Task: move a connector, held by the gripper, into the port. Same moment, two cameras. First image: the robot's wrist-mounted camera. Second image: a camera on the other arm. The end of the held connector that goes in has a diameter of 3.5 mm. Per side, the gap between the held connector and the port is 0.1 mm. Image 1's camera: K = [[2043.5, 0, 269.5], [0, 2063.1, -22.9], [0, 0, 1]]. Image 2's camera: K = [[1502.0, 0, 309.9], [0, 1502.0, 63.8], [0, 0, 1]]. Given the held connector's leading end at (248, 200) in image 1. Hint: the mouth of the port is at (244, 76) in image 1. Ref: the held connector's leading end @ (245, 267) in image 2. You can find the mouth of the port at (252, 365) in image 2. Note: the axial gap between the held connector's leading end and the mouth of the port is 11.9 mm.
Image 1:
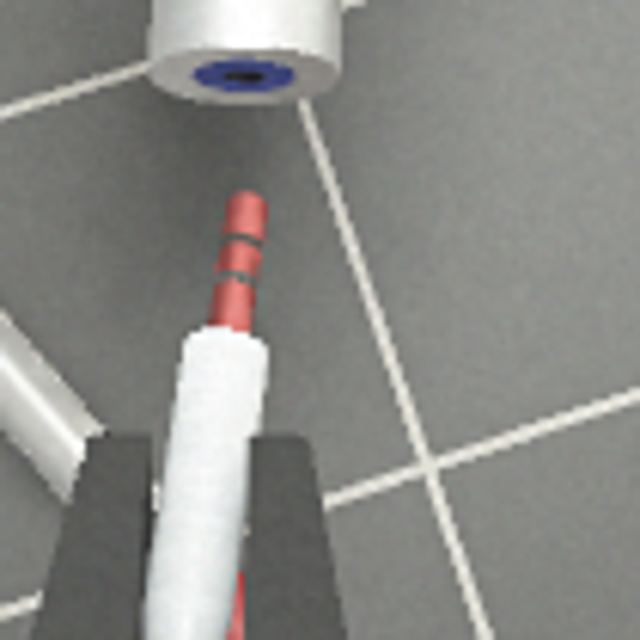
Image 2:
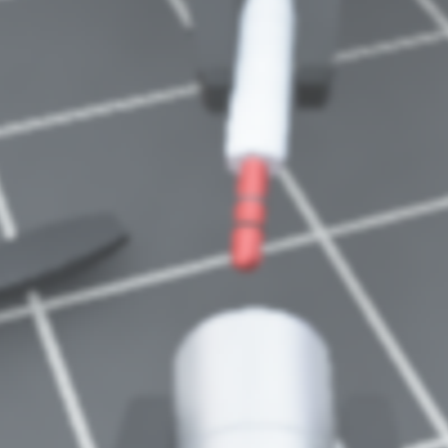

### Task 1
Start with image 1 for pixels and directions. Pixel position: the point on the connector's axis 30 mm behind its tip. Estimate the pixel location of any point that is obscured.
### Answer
(197, 543)
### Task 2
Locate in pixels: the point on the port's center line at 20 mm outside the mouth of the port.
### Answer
(241, 306)
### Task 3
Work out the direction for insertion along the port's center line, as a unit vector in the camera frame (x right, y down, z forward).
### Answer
[0.01, -0.93, 0.35]
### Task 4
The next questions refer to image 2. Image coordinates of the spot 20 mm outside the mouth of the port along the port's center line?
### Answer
(249, 239)
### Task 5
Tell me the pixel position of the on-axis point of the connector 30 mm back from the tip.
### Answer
(265, 55)
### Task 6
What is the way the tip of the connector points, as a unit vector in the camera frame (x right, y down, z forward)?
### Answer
[-0.06, 0.81, -0.58]
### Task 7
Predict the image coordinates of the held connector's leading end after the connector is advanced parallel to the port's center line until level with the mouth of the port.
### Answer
(247, 344)
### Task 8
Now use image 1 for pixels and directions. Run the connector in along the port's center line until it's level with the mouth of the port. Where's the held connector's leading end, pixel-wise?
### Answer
(250, 63)
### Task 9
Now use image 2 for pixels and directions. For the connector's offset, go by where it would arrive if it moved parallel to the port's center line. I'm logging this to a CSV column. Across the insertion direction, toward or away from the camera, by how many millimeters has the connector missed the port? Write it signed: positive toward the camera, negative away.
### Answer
3.4
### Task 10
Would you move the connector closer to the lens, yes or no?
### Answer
No
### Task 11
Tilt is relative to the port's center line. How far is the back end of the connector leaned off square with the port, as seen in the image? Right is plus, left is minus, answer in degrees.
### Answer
6°
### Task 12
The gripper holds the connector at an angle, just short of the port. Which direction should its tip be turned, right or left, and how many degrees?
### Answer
Right, 6 degrees
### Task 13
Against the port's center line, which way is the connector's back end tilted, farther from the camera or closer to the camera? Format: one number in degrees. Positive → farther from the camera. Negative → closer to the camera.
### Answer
-18
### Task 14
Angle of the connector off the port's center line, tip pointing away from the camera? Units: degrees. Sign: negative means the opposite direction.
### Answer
+18
